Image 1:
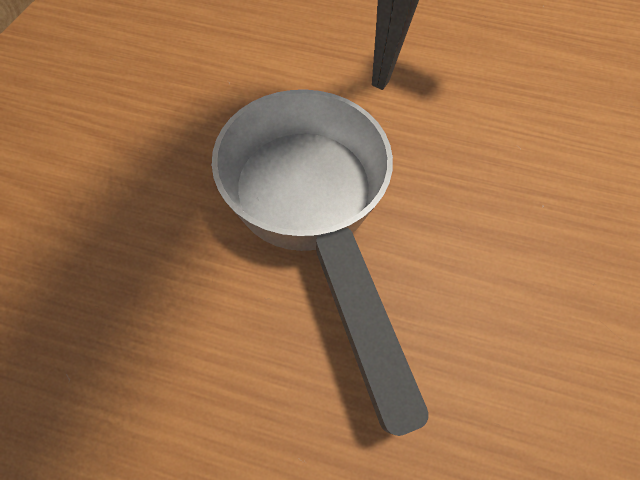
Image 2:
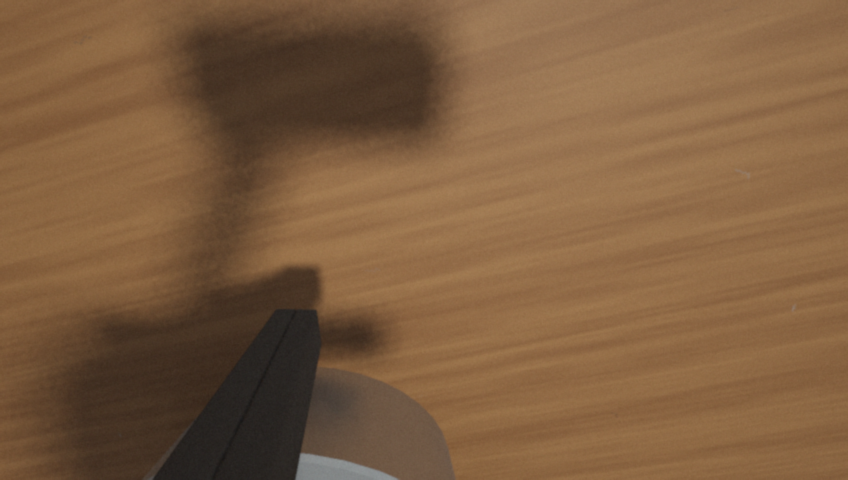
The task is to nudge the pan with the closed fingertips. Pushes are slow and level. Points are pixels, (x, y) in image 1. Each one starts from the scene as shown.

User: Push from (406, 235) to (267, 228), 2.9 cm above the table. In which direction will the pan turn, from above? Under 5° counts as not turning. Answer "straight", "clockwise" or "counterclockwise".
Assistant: clockwise

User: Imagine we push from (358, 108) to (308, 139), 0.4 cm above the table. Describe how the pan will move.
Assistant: It slides, and turns counterclockwise by about 15° (seen from above).

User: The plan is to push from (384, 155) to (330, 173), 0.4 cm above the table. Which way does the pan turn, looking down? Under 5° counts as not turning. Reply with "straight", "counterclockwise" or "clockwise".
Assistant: counterclockwise

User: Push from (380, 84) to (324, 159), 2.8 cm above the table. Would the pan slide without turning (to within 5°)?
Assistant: Yes

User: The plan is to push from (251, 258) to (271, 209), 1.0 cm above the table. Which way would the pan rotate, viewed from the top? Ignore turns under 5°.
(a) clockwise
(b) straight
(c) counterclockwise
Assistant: a

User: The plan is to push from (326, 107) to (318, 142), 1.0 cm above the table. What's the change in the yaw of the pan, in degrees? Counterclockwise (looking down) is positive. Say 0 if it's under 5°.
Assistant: 0
